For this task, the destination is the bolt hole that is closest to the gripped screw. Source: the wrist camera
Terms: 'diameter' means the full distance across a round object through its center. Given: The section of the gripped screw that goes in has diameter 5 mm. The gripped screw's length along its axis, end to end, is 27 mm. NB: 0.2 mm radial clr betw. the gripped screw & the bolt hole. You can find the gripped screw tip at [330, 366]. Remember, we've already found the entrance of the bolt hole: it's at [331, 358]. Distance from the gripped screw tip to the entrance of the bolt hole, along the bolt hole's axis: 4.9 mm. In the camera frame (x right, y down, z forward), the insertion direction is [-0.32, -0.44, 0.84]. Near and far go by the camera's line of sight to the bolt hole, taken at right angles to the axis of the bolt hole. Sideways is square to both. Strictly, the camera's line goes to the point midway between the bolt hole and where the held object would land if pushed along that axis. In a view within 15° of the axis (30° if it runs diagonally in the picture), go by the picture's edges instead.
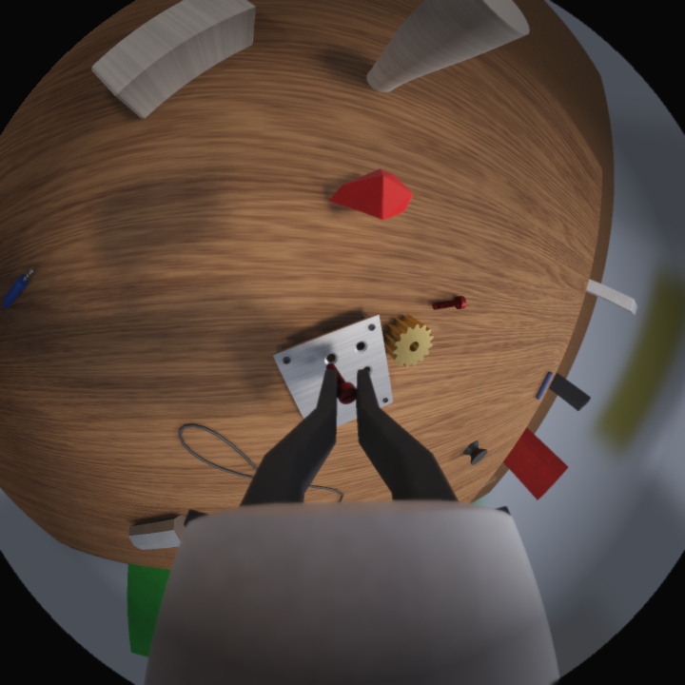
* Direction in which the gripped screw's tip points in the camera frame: [-0.35, -0.42, 0.83]
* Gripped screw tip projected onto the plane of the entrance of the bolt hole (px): [327, 361]
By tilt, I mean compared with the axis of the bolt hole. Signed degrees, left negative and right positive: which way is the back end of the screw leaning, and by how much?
+2°
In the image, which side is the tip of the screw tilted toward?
Left
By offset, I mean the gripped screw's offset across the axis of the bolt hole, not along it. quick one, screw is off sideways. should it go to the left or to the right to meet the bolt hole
to the right
